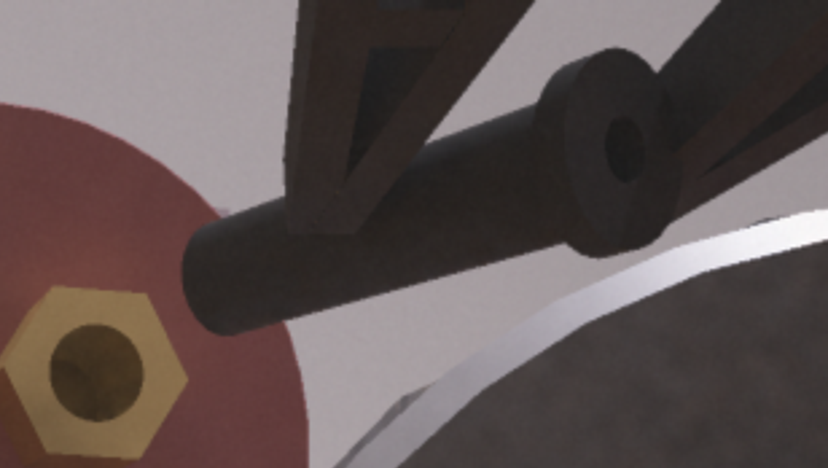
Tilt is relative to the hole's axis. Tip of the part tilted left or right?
Left
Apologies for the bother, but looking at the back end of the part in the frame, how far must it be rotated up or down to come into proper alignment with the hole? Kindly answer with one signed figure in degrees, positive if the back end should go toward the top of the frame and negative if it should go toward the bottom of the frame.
+1.7°
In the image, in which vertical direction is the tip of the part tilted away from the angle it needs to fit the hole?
Up
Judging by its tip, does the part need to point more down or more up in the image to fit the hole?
down
